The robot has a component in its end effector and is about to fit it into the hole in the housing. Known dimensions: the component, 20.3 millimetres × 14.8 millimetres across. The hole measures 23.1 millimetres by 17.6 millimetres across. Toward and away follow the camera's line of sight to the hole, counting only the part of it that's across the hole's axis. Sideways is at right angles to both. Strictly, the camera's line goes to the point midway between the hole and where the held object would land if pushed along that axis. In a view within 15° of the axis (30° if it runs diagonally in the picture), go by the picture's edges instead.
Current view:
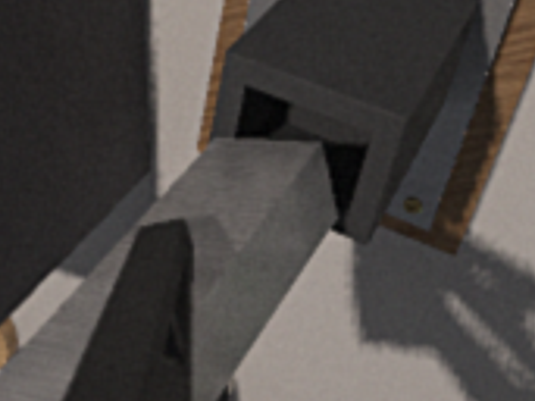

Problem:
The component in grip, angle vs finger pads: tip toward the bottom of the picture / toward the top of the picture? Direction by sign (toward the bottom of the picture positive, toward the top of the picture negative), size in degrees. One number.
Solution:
0
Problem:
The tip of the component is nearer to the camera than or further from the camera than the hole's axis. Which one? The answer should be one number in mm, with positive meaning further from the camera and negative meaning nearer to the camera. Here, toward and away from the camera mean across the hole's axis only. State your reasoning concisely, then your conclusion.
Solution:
Tip at (278, 174), hole at (297, 151)
Gap along the axis ≈ 2.0 mm
Pushed straight in, it lands at (282, 168)
Its miss has a component of 22.8 px further from the camera
Scale that way ≈ 4.65 px/mm
Offset = 22.8 / 4.65 = 4.9 mm
Answer: +4.9
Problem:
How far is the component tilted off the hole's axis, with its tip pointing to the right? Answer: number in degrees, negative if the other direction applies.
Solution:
+1
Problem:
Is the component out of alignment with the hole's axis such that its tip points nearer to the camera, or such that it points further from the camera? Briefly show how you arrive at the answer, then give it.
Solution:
If it were straight, the component would be seen about 38° from end-on
It's seen about 43° from end-on
Its back end leans 43 - 38 = 5° further from the camera, so its tip points nearer to the camera
Answer: Nearer
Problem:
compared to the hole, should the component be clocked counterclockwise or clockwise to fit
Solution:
clockwise
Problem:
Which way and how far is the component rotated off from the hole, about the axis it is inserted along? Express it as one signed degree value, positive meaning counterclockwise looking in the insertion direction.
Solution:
+23°
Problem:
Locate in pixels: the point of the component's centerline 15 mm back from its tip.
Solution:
(239, 223)
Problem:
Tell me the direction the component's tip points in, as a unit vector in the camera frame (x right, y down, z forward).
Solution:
[0.47, -0.51, 0.73]
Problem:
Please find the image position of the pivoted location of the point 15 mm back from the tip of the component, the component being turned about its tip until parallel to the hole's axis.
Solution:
(243, 220)
